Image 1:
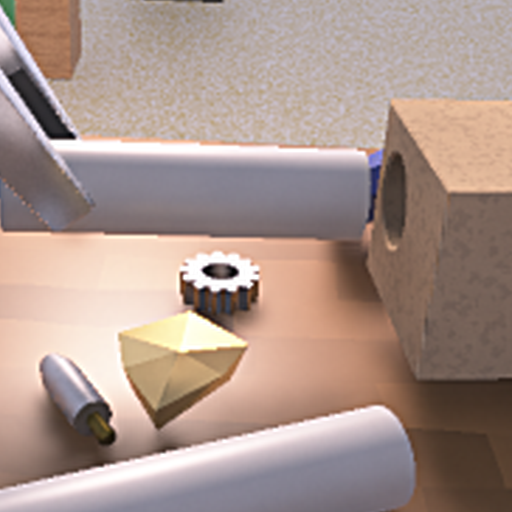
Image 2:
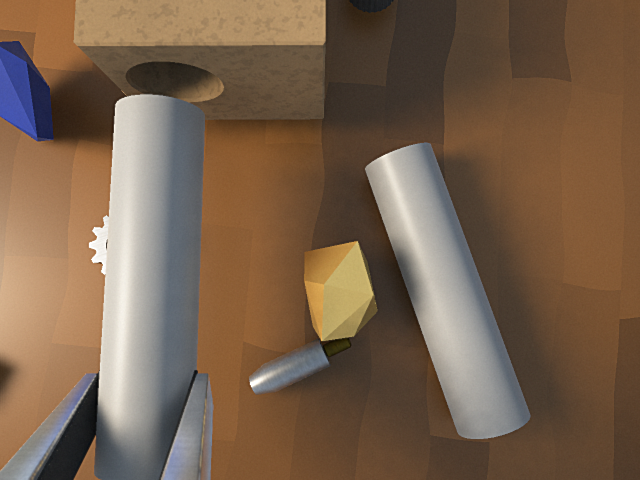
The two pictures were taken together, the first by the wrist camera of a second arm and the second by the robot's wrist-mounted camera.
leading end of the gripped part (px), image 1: [359, 196]
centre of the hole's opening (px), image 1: [393, 200]
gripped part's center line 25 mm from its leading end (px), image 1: [277, 193]
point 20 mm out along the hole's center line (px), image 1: [327, 200]
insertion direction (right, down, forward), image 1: [1.00, -0.01, 0.10]
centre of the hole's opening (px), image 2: [176, 83]
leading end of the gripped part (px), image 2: [161, 113]
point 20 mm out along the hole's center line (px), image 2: [174, 144]
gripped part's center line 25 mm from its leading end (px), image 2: [158, 189]
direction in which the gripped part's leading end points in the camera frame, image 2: [0.00, -0.99, 0.13]
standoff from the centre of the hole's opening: 0.94 cm
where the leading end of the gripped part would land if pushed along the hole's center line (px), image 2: [162, 84]
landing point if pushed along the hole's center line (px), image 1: [389, 196]

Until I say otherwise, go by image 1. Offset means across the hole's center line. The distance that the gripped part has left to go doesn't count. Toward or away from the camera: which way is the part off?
Away from the camera

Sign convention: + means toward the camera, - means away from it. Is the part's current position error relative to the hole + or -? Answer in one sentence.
The error is -.

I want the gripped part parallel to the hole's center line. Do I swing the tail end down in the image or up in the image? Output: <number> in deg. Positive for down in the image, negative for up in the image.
+1
